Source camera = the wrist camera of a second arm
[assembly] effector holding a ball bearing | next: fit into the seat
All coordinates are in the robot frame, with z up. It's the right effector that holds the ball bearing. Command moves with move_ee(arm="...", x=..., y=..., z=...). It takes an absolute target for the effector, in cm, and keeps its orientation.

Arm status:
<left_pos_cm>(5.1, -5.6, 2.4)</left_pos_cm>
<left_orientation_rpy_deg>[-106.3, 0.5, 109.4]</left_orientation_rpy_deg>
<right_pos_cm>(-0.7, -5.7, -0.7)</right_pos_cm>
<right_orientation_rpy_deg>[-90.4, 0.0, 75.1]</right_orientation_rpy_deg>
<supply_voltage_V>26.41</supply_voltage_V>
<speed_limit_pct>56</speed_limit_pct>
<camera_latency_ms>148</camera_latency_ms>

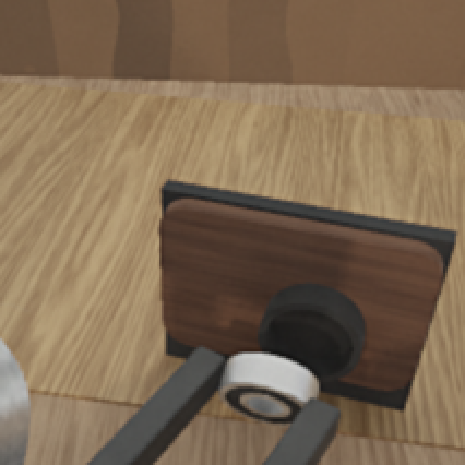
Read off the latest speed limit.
56%
